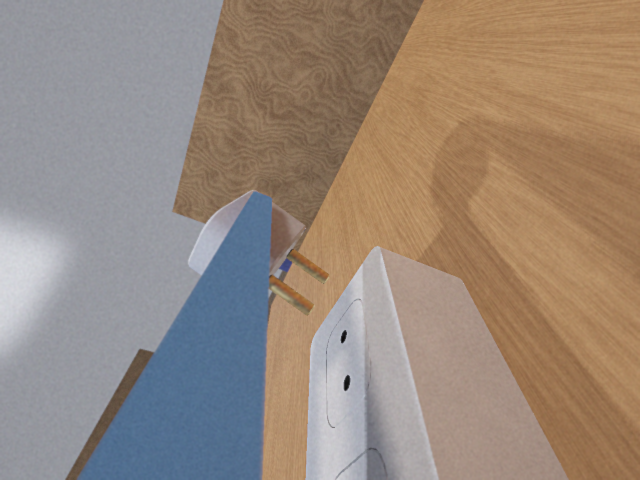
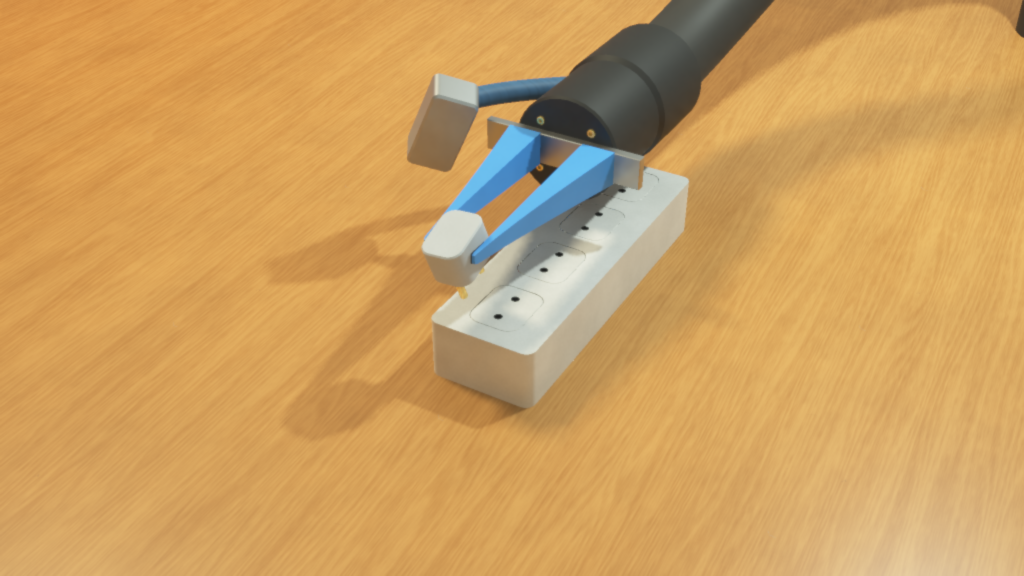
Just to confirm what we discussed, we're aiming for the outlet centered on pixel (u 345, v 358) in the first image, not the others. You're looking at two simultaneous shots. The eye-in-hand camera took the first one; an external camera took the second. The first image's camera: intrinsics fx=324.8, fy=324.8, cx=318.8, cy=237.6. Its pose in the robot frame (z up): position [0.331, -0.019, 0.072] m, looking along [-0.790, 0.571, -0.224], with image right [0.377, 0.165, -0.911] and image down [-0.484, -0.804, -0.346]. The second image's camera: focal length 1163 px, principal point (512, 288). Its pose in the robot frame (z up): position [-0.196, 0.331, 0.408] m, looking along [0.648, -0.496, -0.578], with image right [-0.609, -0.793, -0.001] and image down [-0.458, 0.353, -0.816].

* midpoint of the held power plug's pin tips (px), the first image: (319, 294)
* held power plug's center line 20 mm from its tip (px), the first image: (272, 260)
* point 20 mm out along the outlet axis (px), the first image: (293, 342)
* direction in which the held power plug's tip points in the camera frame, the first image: [0.81, 0.58, 0.01]
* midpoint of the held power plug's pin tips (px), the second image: (472, 284)
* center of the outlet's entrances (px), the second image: (506, 307)
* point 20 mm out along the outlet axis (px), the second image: (506, 278)
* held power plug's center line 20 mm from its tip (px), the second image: (462, 259)
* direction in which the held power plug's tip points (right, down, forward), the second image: [0.25, 0.64, 0.72]
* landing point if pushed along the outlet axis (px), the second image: (473, 309)
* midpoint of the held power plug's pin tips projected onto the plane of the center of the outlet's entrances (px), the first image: (363, 308)
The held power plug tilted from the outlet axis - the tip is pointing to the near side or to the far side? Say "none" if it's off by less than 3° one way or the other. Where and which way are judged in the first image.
near side
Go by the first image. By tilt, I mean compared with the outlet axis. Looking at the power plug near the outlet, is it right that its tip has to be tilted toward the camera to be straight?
No
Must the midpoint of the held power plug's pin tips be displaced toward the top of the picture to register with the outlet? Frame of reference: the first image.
no
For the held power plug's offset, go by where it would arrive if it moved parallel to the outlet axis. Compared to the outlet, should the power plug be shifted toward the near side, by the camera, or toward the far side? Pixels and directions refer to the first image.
Toward the far side, 4.0 mm.
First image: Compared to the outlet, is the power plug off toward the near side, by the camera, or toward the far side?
Toward the near side, 4.0 mm.
